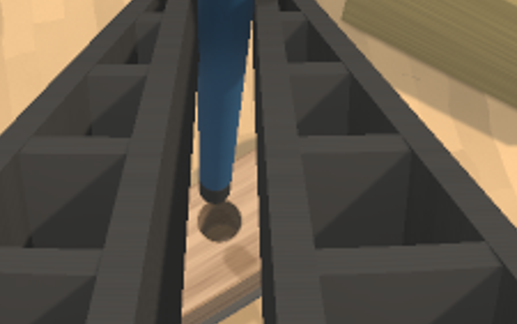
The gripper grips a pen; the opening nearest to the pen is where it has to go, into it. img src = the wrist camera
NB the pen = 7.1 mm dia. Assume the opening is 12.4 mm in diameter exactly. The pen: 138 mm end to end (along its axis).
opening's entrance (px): [219, 220]
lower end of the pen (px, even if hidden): [214, 189]
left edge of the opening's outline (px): [197, 220]
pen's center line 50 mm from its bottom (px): [218, 120]
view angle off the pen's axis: 14°
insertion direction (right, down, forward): [-0.02, 0.44, 0.90]
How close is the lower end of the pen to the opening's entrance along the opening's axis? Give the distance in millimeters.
Can't tell exactly when looking along the axis: probably 32 to 58 mm. A side view would help.
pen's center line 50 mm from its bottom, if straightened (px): [205, 118]
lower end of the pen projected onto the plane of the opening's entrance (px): [220, 233]
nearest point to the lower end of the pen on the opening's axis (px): [213, 173]
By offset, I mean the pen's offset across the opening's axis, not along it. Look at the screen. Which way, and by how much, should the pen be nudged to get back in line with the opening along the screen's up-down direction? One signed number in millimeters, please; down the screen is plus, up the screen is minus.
-3.9 mm
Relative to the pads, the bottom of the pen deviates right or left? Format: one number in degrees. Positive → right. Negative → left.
-3
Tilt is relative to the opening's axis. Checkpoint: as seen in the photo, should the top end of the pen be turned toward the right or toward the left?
left
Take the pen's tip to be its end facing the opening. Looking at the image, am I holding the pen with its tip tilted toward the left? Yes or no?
Yes
